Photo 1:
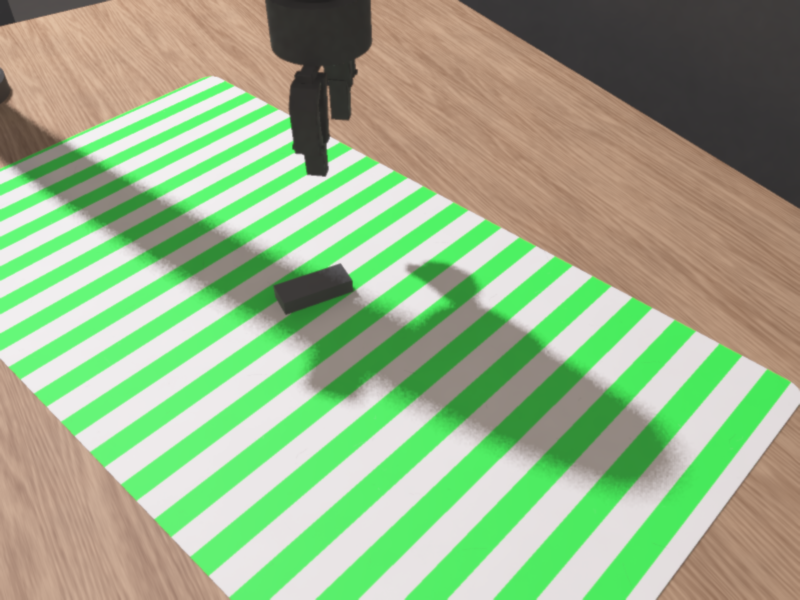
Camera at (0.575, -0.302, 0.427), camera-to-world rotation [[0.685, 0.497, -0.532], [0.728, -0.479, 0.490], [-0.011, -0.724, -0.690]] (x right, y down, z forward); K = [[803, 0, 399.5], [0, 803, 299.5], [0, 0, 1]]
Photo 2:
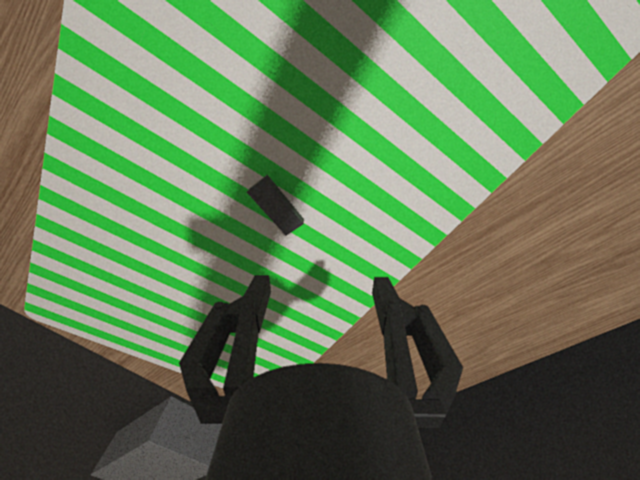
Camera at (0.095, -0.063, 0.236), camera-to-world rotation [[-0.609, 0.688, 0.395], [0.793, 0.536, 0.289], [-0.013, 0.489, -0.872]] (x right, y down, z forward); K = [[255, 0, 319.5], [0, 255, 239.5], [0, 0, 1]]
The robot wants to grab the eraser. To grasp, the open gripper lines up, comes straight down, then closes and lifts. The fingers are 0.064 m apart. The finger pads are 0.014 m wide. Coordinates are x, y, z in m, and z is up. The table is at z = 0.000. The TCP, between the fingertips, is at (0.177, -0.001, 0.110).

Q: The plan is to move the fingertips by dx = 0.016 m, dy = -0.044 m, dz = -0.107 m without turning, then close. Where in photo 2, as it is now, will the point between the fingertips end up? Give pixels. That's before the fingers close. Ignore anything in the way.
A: (276, 201)

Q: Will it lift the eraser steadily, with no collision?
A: Yes

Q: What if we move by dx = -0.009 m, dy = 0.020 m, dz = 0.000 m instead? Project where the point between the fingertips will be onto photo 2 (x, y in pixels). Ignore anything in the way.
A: (354, 291)

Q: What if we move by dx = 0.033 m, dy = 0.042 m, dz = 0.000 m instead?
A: (339, 340)
